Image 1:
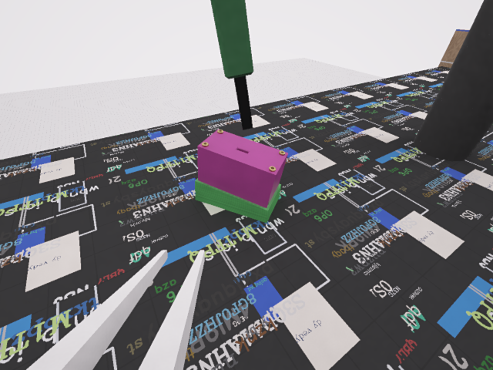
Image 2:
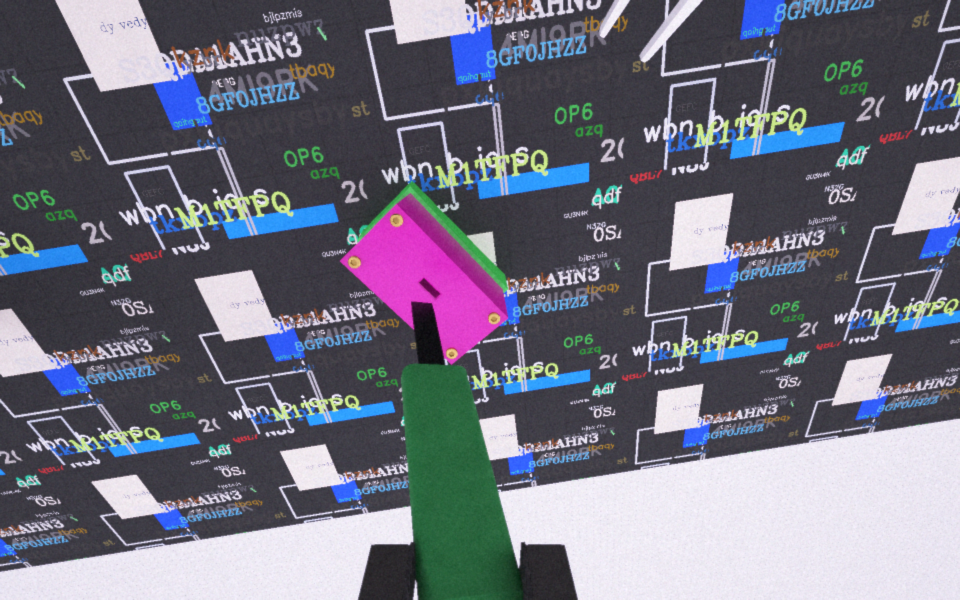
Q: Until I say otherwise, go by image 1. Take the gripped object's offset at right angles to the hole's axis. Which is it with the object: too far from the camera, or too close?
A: Too close to the camera, 1.5 mm.

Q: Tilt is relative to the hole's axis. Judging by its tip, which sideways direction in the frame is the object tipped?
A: Right

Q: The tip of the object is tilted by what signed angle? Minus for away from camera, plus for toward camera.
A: +6°

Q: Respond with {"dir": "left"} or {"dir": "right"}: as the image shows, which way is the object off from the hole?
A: {"dir": "right"}

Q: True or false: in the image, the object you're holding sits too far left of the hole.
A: False

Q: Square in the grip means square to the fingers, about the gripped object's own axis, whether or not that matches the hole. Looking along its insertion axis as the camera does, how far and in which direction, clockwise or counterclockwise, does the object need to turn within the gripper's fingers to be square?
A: It needs to turn 14° counterclockwise in the fingers.

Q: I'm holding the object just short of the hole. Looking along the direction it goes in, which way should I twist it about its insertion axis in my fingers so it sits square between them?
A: Counterclockwise

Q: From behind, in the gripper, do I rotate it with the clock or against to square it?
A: against

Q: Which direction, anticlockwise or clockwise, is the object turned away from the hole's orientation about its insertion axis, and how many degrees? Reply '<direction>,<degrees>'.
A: anticlockwise,34

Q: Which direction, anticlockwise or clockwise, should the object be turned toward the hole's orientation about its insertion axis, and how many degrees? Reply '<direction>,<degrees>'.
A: clockwise,34
